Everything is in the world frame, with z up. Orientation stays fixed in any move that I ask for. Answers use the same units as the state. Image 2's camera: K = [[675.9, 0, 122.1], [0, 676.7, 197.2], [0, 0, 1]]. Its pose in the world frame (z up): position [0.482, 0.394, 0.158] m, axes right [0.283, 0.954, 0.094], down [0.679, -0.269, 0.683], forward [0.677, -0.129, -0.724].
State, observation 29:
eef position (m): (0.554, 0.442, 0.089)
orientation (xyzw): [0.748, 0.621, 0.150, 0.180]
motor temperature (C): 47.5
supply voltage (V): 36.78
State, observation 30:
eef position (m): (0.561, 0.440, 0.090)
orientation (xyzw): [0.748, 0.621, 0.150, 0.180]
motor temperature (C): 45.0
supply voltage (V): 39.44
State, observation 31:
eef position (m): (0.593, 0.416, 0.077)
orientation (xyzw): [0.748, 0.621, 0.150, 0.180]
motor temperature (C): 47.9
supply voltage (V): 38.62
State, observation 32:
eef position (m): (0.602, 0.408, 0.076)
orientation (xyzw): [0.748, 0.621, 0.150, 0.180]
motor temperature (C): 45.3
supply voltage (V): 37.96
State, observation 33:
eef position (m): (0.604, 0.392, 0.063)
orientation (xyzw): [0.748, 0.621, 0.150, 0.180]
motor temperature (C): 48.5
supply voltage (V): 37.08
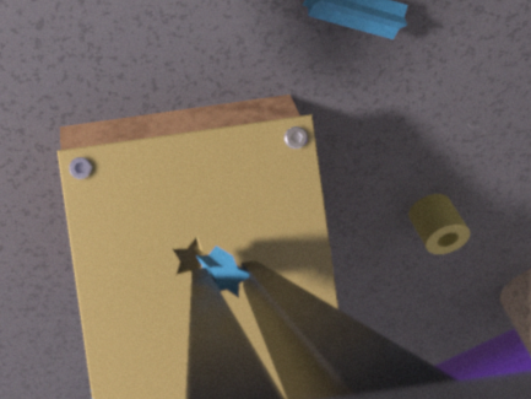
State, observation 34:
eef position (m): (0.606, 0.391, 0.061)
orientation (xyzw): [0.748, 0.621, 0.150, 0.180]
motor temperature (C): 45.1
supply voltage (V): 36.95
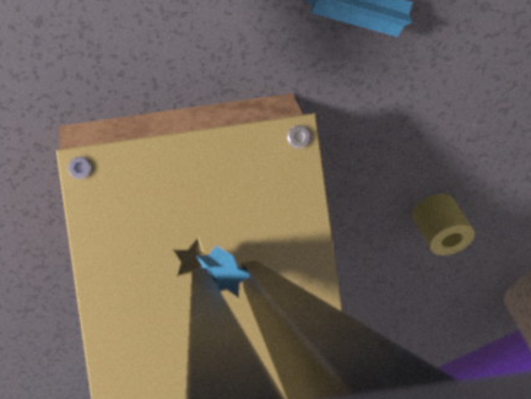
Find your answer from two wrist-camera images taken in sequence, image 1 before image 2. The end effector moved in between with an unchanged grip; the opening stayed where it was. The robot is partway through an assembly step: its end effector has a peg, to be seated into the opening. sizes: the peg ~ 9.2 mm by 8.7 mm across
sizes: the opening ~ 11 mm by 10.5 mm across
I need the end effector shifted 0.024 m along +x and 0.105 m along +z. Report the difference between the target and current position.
(0.024, 0.000, 0.105)
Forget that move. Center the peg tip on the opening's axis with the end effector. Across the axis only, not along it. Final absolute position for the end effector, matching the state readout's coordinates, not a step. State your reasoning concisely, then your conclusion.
Now at (0.606, 0.391, 0.061)
Move by (-0.001, -0.004, -0.001)
x: 0.606 - 0.001 = 0.605
y: 0.391 - 0.004 = 0.387
z: 0.061 - 0.001 = 0.060
Answer: (0.605, 0.387, 0.060)
